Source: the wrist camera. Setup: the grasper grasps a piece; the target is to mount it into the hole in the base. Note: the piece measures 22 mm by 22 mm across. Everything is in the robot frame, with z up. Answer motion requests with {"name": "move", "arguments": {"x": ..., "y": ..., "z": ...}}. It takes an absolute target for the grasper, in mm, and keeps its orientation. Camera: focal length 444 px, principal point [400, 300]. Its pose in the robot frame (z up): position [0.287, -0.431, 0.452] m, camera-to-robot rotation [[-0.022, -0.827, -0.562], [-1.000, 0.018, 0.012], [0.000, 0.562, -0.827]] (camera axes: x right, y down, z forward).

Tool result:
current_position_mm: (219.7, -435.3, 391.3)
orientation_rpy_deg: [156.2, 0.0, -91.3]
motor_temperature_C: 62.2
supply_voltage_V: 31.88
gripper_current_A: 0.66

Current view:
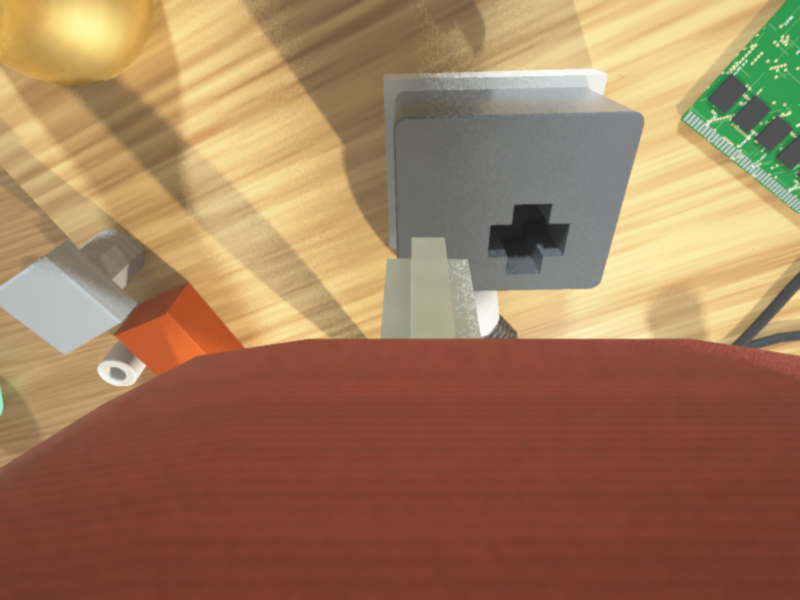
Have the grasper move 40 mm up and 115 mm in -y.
{"name": "move", "arguments": {"x": 219.7, "y": -550.3, "z": 431.3}}
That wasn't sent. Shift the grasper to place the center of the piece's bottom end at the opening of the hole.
{"name": "move", "arguments": {"x": 217.1, "y": -469.1, "z": 368.4}}
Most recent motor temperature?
62.2 C
